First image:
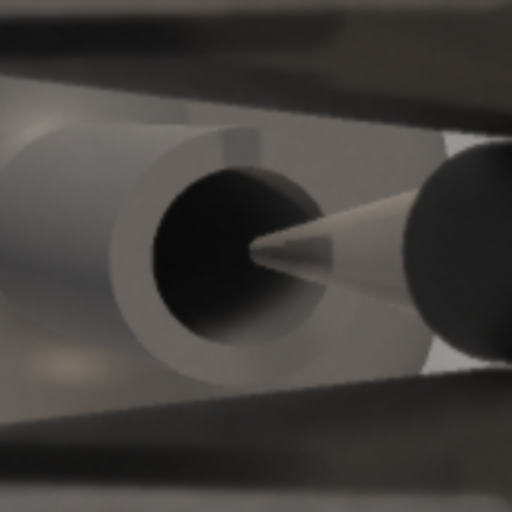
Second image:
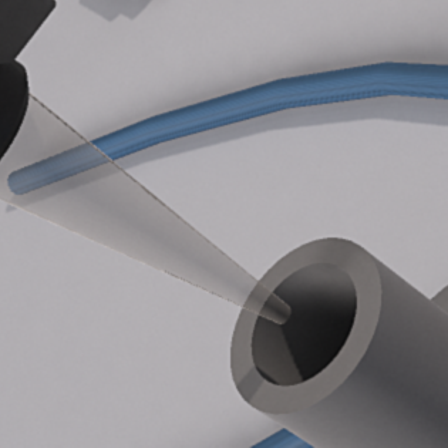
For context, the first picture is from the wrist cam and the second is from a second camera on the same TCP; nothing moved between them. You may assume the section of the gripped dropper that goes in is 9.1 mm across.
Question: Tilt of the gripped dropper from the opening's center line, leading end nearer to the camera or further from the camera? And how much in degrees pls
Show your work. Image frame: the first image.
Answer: If it were straight, the gripped dropper would be seen about 20° from end-on
It's seen about 21° from end-on
Its rear end leans 21 - 20 = 1° further from the camera, so its leading end points nearer to the camera
Final answer: 1 degree nearer
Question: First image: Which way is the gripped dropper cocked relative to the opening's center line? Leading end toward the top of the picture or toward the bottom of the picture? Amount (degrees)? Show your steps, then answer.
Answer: Leading end at [262, 251]
30 mm back along its center line: [469, 251]
If it were straight, that would be at [452, 283]
The difference has a component of 34.6 px toward the top of the picture
At about 18.17 px/mm, that's 34.6 / 18.17 = 1.9 mm
Its rear end leans asin(1.9 / 30) = 4° that way, so its leading end points toward the bottom of the picture
Final answer: 4 degrees down
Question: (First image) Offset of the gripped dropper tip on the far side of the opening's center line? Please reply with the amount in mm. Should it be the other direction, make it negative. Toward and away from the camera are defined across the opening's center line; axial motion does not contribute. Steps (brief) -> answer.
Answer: The first image: leading end at [262, 251], opening at [245, 257]
The second image: leading end at [283, 314], opening at [302, 323]
Let g be the gap along the axis, d the offset away from the first image's camera, and s the offset downward in the first image
s ≈ -0.6 mm
In the first image it looks 1.0 mm out along the axis: 0.33 g + 0.94 d + 0.01 s = 1.0
In the second image it looks 1.8 mm out along the axis: 0.76 g + 0.6 d - 0.25 s = 1.8
Solving: g = 1.8 mm, d = 0.4 mm
Final answer: +0.4
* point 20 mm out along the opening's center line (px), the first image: [360, 278]
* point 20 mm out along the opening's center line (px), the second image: [148, 213]
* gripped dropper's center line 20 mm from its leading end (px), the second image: [116, 211]
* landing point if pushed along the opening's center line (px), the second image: [296, 323]
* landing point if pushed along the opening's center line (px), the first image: [252, 249]
